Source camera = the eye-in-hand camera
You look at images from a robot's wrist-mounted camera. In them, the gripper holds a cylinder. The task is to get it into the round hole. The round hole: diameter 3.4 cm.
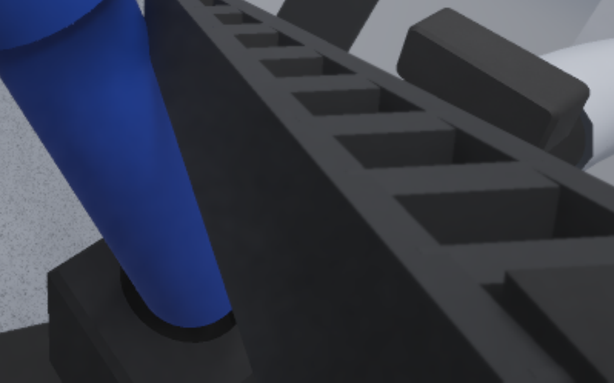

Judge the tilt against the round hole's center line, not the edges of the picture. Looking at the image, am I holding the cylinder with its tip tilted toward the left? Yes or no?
No
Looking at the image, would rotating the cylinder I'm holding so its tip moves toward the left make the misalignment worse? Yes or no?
No
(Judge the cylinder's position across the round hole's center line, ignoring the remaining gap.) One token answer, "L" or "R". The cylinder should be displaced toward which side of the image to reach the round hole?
L
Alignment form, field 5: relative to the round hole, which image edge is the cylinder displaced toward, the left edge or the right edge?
Right edge
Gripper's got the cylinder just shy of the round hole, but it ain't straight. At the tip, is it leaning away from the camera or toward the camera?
Away
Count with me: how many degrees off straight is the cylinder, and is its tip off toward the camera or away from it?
8.6 degrees, away from the camera.
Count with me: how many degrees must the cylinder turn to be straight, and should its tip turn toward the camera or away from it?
8.6 degrees, toward the camera.
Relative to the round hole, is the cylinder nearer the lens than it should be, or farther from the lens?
Nearer
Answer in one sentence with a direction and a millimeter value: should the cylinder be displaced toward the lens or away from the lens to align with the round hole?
It should be displaced 1.7 mm away from the lens.
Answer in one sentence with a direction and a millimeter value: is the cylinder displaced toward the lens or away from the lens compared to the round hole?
It is displaced 1.7 mm toward the lens.
